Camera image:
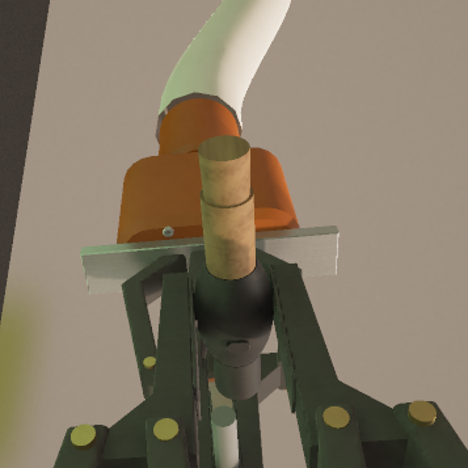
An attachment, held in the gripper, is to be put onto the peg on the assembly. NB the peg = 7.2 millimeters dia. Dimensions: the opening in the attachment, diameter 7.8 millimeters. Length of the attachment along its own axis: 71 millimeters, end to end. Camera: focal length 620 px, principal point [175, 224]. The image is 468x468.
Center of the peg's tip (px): [223, 416]
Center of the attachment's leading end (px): [238, 382]
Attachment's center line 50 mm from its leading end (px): [229, 232]
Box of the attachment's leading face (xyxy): [215, 364, 261, 400]
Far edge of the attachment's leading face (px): [236, 364]
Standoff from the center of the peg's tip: 16.7 mm
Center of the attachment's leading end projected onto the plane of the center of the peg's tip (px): [240, 420]

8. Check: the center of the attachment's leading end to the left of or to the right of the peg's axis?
Right

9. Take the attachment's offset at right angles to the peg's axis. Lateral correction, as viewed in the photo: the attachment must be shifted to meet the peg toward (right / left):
Left

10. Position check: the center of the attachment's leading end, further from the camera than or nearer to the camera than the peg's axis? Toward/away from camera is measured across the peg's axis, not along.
Nearer
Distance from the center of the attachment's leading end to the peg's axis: 5.1 mm
